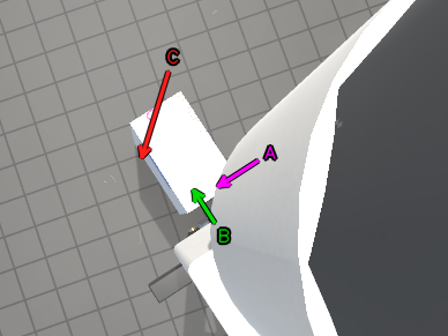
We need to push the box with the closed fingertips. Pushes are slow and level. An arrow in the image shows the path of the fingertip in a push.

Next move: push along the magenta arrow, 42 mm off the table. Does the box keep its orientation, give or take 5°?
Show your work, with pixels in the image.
The push goes from (257, 161) to (218, 185).
In the image, it goes mostly left.
The center of mass is at (180, 160). Projected to the push's height, it's at (182, 156).
The push's line passes below the center of mass.
Pushing left, below the center of mass, turns it clockwise.
Answer: No
